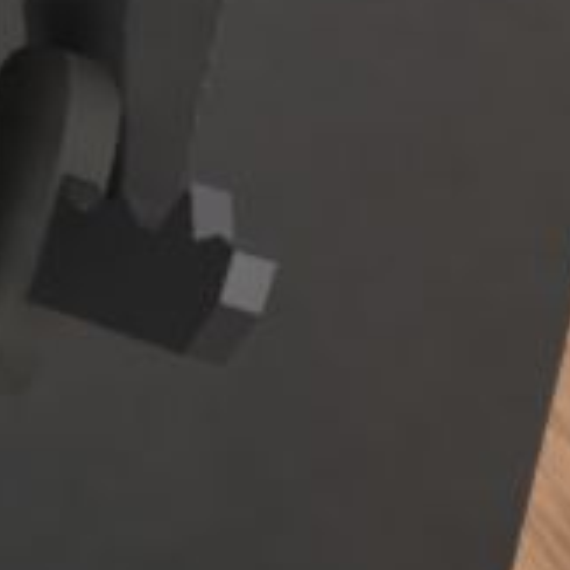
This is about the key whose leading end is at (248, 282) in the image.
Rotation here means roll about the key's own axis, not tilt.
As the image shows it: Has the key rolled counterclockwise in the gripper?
No
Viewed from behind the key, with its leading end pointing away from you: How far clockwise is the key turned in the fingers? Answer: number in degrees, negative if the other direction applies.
-20
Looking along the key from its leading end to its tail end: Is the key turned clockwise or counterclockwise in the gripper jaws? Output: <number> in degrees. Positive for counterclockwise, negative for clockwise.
-20
